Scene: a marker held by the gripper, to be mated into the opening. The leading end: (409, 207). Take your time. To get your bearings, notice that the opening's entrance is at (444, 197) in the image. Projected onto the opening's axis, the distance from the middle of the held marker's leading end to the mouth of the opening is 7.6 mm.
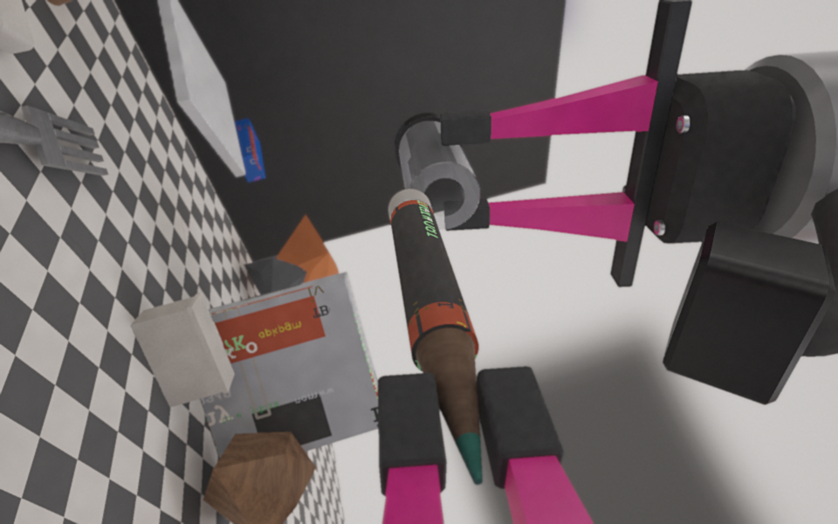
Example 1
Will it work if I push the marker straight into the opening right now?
Not yet. Move the marker 10.9 mm right and 3.4 mm away from the camera. Then guide it straight in.
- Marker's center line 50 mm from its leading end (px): (434, 307)
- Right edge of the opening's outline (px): (464, 192)
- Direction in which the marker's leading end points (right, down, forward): [-0.12, -0.50, 0.86]
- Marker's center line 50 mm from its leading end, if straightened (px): (427, 313)
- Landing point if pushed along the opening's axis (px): (407, 196)
